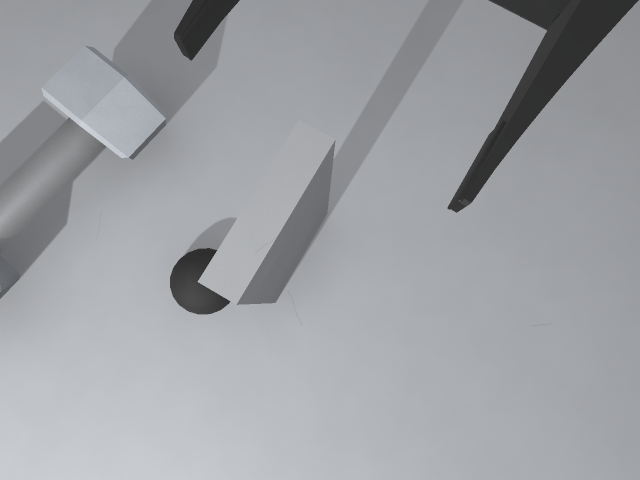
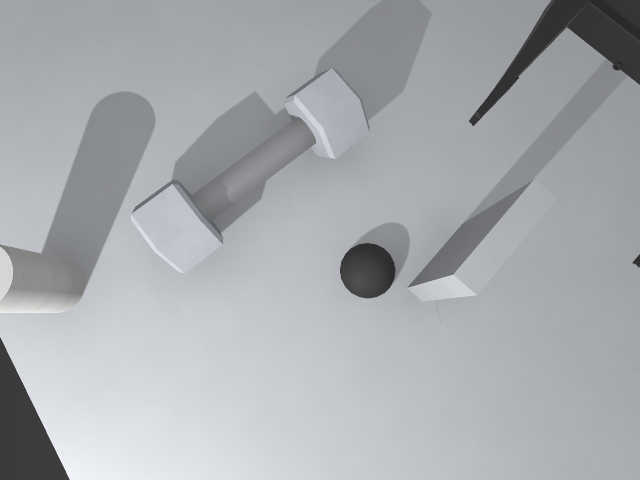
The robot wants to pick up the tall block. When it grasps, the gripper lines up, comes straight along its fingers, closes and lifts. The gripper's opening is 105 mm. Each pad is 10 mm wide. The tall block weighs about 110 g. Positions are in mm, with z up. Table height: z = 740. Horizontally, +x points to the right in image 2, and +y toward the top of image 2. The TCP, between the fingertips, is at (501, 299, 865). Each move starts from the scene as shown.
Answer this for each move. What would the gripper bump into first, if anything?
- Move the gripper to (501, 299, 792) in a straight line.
Nothing
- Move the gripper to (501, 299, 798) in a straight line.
Nothing
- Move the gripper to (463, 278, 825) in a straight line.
Nothing
